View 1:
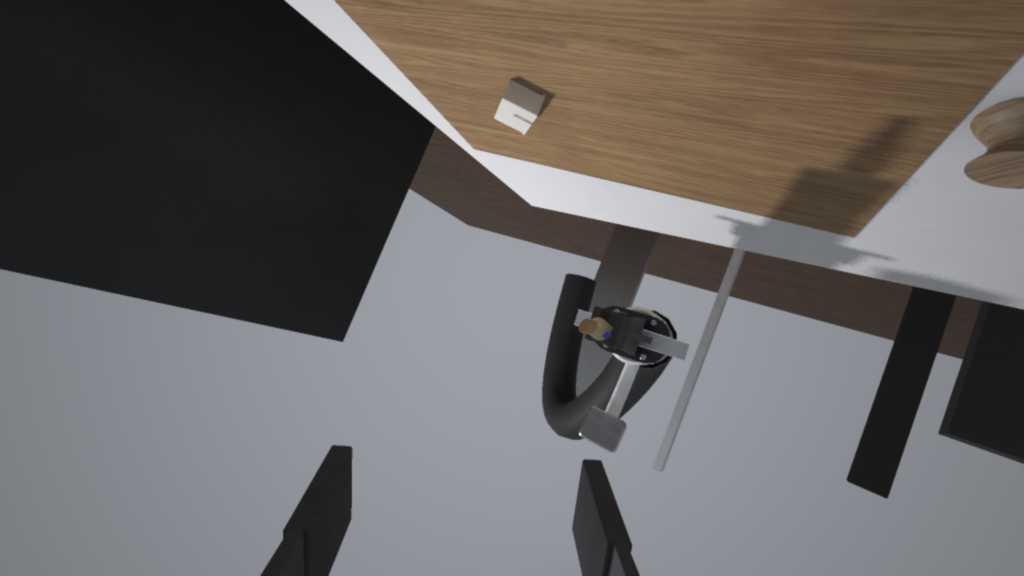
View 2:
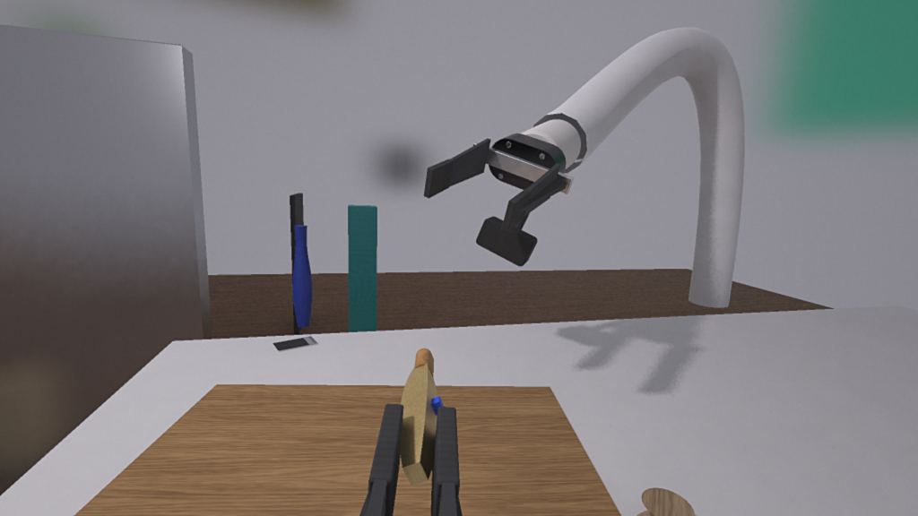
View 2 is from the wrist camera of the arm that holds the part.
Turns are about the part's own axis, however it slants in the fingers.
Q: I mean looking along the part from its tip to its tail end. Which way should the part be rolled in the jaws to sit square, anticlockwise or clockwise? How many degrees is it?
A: Anticlockwise, 25°
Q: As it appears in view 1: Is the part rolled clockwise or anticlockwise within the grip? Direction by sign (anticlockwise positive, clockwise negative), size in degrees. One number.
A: -25
